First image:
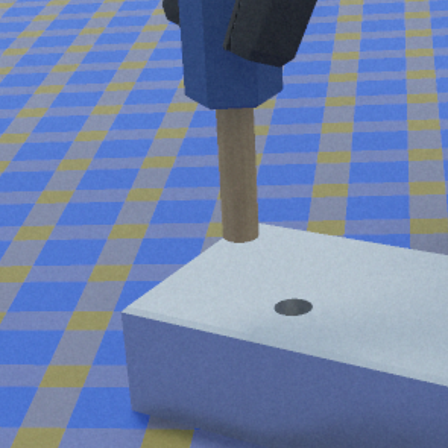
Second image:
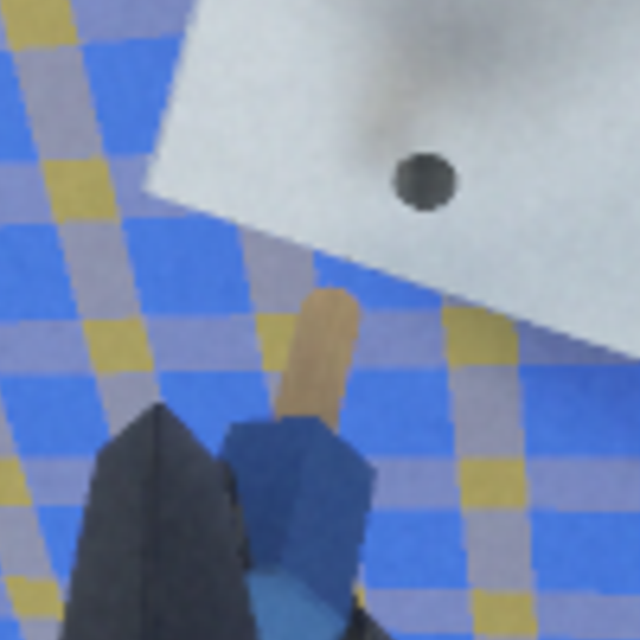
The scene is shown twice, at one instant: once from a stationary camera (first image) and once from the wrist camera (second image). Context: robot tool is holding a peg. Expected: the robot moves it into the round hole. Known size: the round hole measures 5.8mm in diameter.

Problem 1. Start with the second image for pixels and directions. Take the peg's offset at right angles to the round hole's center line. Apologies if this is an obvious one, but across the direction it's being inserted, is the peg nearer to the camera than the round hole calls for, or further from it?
further
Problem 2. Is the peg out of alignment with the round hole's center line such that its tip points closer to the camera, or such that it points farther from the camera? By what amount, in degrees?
closer, 1°
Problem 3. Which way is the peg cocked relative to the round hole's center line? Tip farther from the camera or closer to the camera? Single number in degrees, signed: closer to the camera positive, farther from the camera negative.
1
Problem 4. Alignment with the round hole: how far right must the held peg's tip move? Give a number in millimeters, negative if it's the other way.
5
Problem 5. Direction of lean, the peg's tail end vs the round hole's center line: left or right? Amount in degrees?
right, 1°
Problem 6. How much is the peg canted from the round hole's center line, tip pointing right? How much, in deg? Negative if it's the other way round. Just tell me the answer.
-1
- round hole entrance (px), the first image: [293, 307]
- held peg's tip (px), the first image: [240, 235]
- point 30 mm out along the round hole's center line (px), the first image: [284, 115]
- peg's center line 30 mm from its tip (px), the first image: [230, 31]
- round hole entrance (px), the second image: [425, 182]
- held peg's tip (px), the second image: [331, 311]
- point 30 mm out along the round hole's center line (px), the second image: [375, 385]
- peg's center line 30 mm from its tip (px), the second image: [271, 554]
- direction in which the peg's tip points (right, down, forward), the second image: [0.26, -0.67, 0.70]
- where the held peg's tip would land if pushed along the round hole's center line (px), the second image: [355, 226]
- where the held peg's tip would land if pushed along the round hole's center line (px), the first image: [246, 320]
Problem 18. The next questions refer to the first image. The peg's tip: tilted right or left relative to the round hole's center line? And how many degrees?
left, 1°
